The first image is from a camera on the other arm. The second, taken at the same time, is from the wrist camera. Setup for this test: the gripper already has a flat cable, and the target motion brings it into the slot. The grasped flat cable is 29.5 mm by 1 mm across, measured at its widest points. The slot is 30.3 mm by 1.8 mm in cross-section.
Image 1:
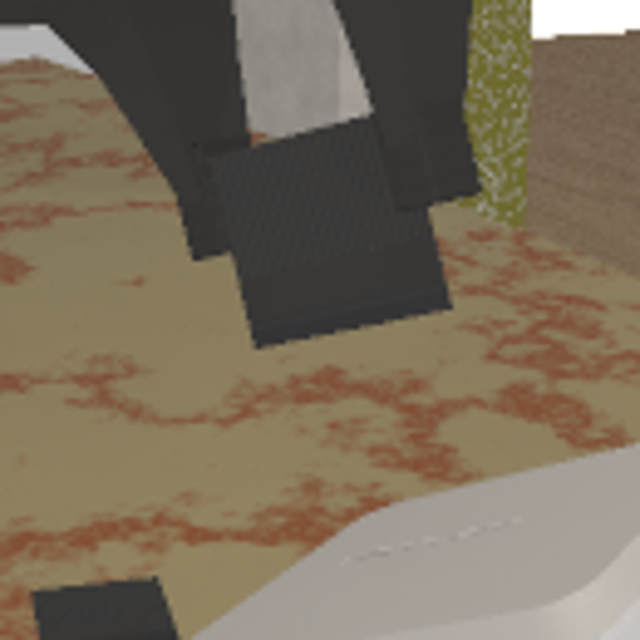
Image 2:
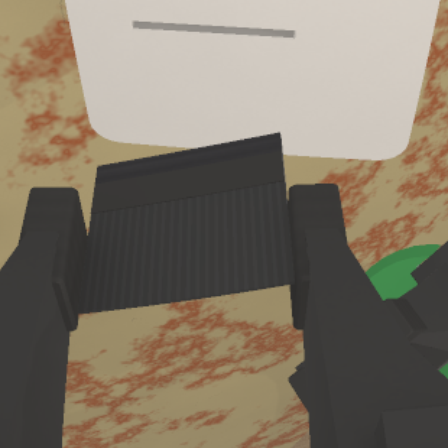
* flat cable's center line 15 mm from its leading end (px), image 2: (185, 226)
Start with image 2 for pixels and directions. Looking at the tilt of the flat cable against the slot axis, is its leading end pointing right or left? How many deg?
6° left
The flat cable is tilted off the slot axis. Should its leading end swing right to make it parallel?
yes
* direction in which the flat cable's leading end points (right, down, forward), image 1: [0.25, 0.95, 0.17]
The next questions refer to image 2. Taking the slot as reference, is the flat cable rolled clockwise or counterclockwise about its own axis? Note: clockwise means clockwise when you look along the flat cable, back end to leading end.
counterclockwise
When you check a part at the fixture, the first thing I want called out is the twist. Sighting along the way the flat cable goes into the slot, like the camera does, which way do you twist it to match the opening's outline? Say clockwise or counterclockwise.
clockwise
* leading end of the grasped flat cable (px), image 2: (187, 152)
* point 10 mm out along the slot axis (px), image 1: (401, 475)
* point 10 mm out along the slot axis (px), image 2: (205, 67)
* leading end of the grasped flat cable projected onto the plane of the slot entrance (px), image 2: (211, 21)
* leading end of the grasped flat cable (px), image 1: (351, 329)
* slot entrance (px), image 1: (427, 541)
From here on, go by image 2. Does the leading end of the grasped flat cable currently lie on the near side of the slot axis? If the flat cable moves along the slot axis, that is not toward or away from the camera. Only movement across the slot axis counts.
yes
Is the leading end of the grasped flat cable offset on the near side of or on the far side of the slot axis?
near side
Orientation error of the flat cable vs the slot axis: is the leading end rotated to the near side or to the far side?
far side
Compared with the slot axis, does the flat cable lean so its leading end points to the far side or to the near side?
far side
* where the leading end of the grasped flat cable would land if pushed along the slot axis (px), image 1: (435, 535)
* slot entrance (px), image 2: (211, 30)
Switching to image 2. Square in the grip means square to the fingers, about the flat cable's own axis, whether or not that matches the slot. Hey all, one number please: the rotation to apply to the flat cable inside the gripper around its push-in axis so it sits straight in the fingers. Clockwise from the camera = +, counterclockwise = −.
13°
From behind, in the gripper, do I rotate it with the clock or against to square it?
with
